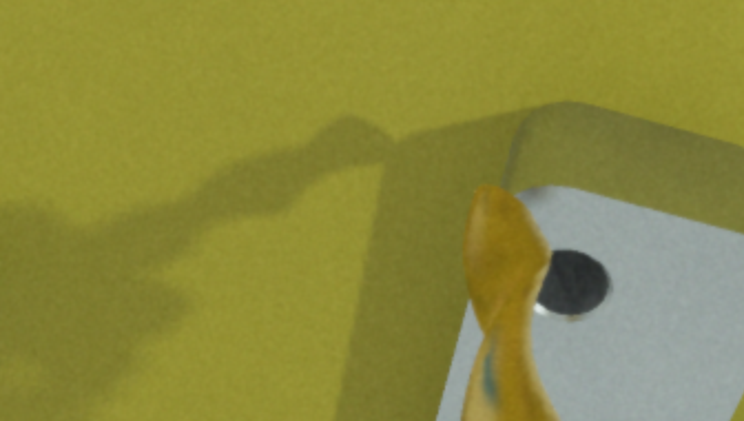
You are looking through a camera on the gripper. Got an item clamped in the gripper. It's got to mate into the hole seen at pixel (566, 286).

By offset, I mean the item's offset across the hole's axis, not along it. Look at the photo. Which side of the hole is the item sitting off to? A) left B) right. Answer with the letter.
A
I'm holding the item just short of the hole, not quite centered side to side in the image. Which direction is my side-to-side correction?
Rightward.
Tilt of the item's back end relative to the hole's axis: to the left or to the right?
right
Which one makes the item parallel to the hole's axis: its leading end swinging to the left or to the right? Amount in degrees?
10° right
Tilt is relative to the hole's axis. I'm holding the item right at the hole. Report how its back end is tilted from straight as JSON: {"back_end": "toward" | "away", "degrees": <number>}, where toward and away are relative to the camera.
{"back_end": "away", "degrees": 6}
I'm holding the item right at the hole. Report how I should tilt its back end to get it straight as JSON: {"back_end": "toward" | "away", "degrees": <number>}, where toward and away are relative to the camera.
{"back_end": "toward", "degrees": 6}
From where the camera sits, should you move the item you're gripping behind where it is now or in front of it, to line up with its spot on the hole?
Behind
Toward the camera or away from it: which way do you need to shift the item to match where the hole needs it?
Away
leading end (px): [506, 210]
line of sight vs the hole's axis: 39°
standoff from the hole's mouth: 5.7 mm
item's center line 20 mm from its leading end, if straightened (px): [484, 297]
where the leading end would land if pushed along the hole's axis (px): [511, 189]
